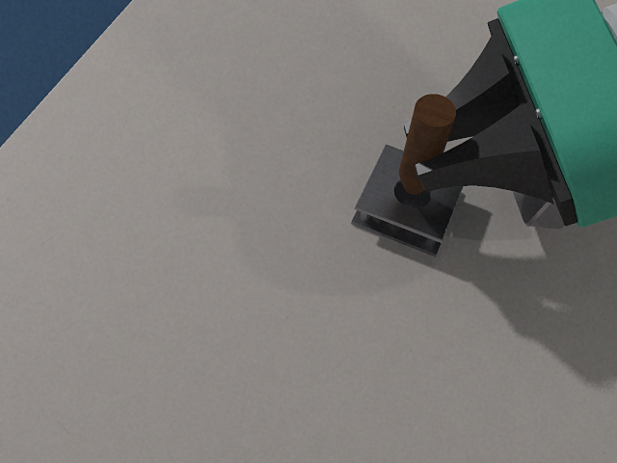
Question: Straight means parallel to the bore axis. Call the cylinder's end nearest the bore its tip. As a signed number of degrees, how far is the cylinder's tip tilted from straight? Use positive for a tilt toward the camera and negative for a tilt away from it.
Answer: -6°
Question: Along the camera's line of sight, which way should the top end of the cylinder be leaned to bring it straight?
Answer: Away from the camera
